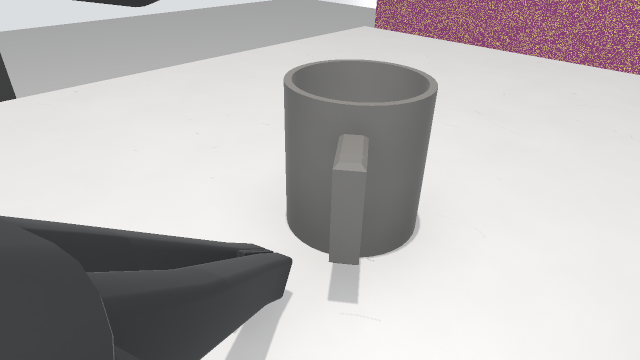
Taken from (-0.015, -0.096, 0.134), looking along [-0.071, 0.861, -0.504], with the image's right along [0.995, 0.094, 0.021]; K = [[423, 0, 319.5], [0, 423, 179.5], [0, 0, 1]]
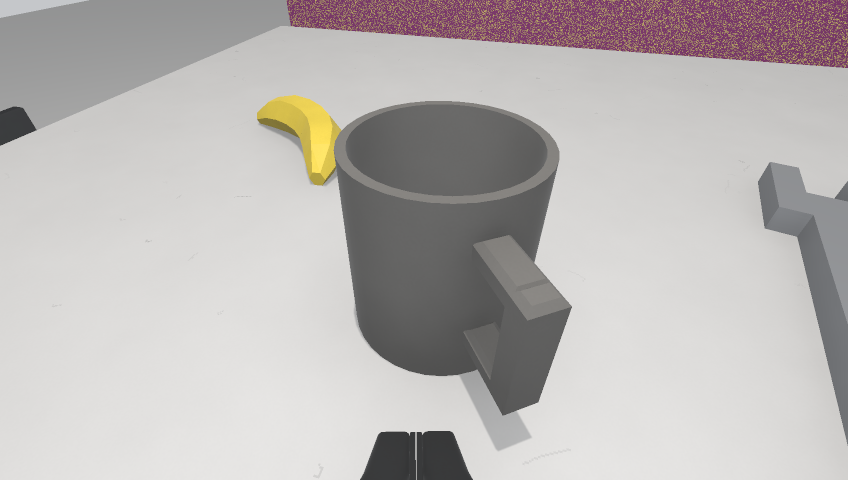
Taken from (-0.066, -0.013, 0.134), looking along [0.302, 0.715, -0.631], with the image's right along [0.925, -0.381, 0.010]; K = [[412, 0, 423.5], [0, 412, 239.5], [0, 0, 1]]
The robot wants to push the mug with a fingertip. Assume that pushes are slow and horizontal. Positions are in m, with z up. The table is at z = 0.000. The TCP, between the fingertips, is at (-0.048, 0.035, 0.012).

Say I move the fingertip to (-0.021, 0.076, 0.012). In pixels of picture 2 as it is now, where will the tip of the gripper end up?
(440, 326)

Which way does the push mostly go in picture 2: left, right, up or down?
up

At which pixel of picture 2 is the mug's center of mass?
(447, 256)

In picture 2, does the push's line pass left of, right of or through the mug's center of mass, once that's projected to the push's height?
Through it

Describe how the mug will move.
It slides along with almost no turn.

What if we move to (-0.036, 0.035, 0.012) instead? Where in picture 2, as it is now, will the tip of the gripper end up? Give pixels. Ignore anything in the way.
(453, 445)
